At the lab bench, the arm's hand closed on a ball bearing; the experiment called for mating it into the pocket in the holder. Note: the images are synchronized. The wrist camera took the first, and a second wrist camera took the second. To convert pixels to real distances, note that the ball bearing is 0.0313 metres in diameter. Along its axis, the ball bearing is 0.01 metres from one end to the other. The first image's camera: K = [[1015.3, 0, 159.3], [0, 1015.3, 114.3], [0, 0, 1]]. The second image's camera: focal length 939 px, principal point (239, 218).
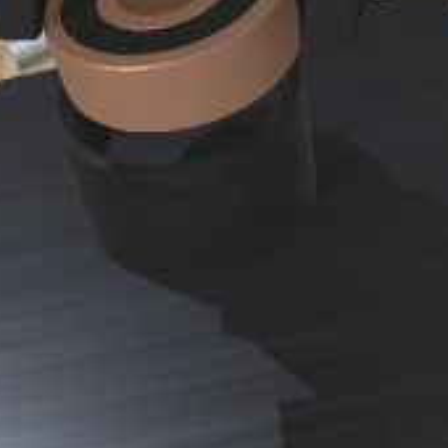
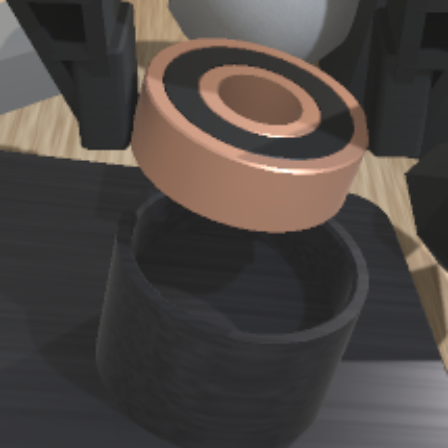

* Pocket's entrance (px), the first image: (172, 81)
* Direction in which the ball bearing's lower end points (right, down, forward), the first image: [0.24, 0.74, 0.63]
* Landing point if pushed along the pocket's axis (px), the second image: (224, 218)
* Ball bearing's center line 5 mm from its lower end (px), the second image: (250, 128)
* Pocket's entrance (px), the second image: (244, 250)

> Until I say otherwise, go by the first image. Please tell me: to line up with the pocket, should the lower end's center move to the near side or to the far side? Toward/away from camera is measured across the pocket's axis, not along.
Far side
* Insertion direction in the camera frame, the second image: [-0.22, 0.78, 0.59]

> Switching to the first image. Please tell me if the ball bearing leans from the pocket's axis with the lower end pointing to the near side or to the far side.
Near side

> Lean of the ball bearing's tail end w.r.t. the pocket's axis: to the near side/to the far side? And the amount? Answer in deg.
Far side, 2 degrees
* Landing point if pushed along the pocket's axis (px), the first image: (194, 110)

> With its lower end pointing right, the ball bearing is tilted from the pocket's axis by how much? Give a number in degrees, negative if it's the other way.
3

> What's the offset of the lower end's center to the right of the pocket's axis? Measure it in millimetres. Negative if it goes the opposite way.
2.1
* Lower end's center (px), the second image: (240, 157)
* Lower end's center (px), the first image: (180, 48)

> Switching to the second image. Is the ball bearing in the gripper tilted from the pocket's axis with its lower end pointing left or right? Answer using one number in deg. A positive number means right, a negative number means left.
-3

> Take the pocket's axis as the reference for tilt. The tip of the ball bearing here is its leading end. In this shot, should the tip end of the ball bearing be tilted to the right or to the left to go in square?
It should be tilted to the right.
